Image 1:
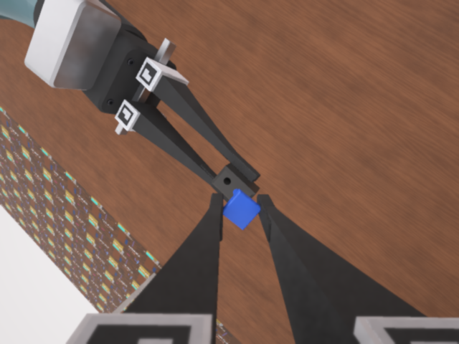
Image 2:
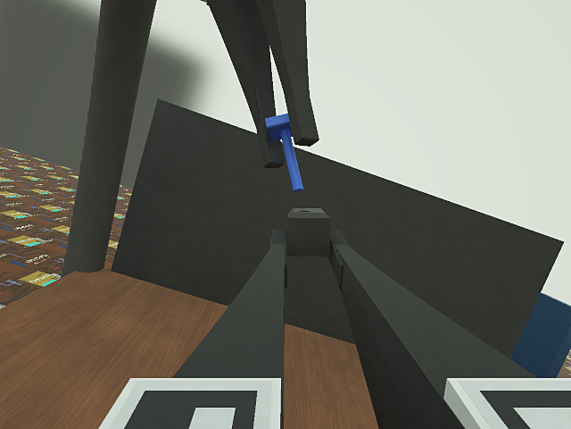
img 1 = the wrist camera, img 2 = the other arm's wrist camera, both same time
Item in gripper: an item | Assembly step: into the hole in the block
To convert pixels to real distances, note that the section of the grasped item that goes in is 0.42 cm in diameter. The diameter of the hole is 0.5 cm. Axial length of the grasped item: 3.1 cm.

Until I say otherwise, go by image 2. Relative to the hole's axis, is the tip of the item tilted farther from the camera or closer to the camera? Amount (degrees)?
closer, 16 deg
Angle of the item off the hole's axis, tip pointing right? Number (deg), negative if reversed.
+13
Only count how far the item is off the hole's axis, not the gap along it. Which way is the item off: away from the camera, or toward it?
away
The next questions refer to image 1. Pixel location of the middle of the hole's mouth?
[227, 181]
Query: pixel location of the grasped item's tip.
[236, 192]
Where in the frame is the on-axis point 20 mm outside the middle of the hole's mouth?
[215, 189]
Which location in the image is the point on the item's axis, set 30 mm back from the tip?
[241, 210]
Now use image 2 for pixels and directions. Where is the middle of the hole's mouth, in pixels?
[304, 211]
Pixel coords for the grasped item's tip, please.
[298, 190]
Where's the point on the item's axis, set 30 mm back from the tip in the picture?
[283, 125]
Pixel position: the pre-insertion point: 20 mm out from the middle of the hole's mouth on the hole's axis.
[304, 158]
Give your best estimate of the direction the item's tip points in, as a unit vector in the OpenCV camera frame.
[0.21, 0.96, -0.19]
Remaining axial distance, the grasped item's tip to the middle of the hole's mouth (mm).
7.7 mm
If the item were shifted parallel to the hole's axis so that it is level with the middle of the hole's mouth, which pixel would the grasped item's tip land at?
[298, 209]
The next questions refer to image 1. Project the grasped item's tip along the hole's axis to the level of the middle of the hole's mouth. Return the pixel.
[239, 188]
